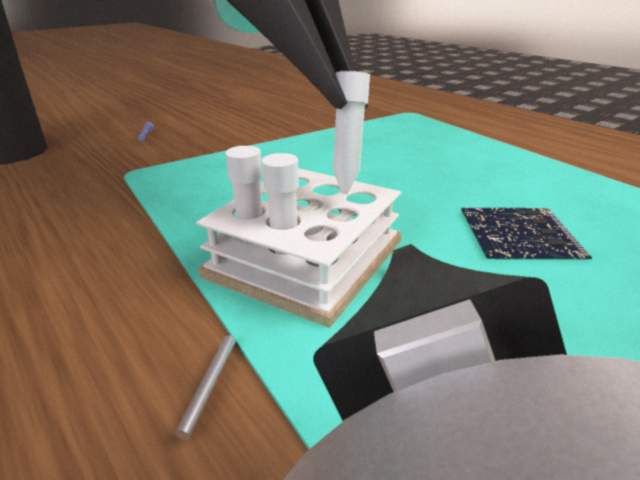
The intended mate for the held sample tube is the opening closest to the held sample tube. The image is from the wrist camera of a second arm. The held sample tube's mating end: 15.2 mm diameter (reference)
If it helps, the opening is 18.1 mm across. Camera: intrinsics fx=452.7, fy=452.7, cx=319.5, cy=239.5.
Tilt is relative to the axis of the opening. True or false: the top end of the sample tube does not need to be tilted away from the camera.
True
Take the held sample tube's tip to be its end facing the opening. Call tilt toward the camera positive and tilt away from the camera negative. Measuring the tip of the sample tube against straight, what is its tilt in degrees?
+19°
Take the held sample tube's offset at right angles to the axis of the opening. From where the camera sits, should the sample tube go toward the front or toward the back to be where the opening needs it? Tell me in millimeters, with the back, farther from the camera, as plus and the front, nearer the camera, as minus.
-4.8 mm
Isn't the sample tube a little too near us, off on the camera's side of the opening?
No
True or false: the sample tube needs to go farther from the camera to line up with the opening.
False
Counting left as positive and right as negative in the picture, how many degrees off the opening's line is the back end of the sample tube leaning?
-3°
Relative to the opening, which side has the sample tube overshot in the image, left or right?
Right
